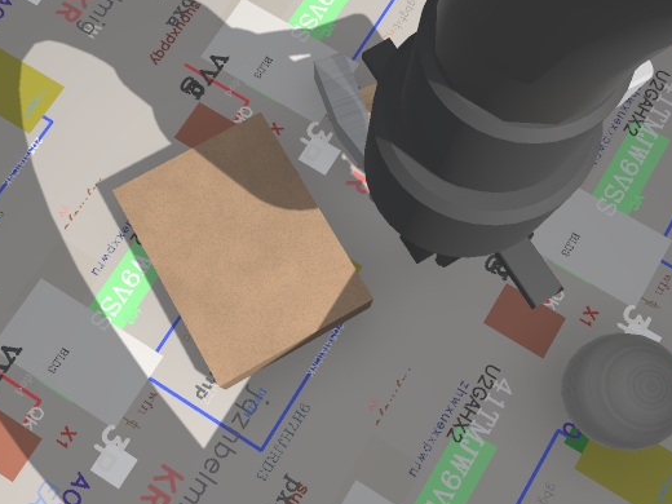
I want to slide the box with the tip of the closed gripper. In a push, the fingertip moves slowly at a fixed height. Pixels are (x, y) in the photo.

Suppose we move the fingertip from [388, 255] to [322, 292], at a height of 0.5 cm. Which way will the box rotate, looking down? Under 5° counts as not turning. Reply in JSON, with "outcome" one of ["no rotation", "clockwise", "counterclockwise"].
{"outcome": "clockwise"}
